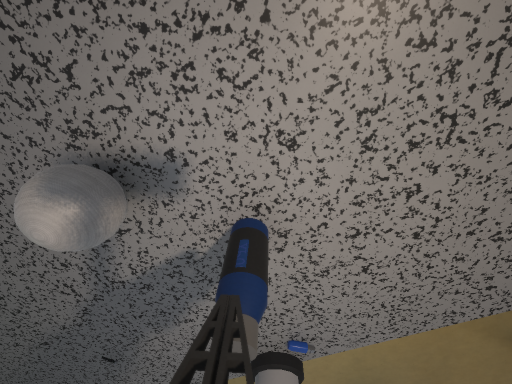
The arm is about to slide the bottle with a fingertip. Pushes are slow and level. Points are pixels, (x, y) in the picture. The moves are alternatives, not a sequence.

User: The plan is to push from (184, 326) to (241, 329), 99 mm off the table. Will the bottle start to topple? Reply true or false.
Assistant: true

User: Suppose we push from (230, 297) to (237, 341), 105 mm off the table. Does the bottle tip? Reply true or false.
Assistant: true

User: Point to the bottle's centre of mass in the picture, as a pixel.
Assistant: (245, 271)
